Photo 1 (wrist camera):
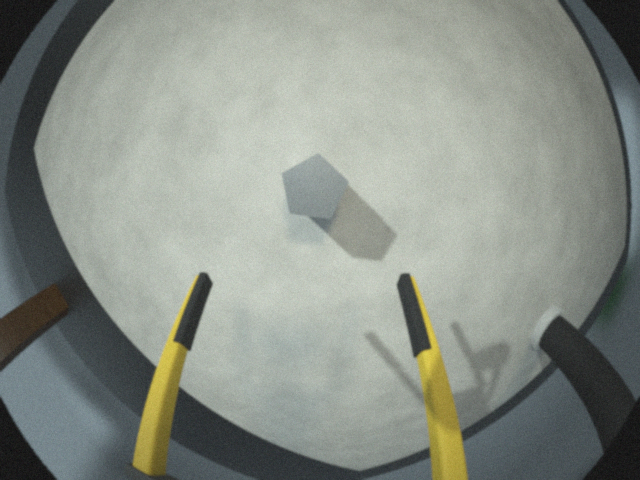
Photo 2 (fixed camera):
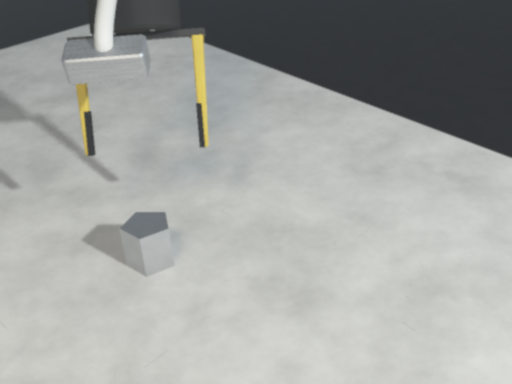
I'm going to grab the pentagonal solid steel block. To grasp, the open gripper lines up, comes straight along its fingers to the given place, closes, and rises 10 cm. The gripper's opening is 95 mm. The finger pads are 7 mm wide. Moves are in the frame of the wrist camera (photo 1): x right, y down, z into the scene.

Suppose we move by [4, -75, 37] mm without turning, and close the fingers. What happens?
It slips out as the fingers close.

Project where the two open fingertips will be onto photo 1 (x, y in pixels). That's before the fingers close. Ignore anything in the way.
[244, 161] and [382, 159]
